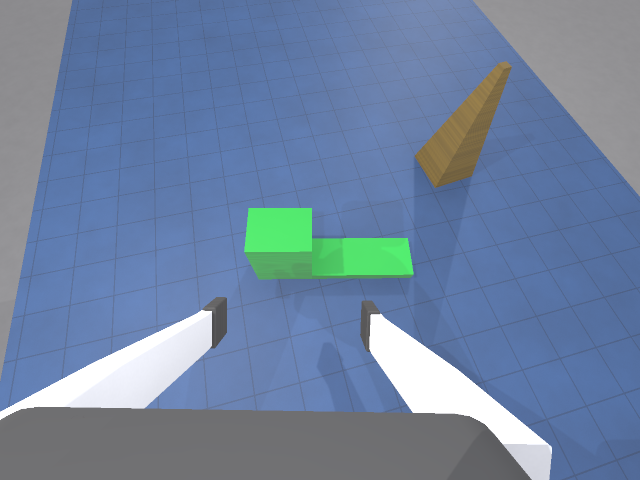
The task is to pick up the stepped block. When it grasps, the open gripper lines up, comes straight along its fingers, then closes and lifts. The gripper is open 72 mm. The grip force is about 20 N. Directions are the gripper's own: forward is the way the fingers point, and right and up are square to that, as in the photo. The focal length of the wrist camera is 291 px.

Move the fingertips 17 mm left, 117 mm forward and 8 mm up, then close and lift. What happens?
It's held firmly, and lifts cleanly.
